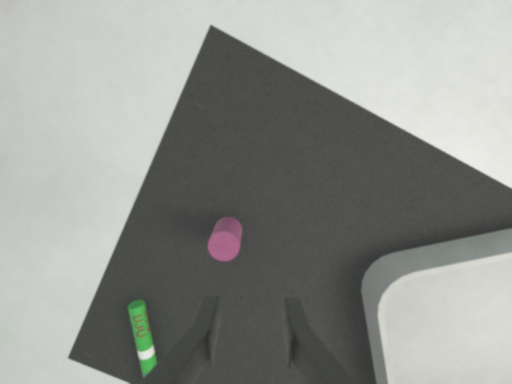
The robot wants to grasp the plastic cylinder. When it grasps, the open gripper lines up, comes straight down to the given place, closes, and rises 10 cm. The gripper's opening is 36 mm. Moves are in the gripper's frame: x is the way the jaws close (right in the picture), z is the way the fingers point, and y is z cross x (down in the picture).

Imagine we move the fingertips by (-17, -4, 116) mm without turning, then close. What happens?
A finger hits the plastic cylinder on the way in.

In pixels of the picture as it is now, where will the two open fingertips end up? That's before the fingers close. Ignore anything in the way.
(217, 232) and (254, 233)

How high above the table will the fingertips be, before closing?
10 mm

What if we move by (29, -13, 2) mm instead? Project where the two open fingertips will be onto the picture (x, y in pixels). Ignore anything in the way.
(271, 288) and (333, 289)

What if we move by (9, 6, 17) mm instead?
(238, 301) and (294, 302)
